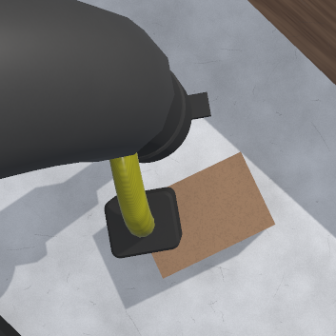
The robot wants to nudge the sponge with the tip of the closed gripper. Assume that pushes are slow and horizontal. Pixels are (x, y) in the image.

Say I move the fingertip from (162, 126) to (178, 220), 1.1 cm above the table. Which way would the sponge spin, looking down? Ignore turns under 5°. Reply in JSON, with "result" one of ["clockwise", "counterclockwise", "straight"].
{"result": "counterclockwise"}
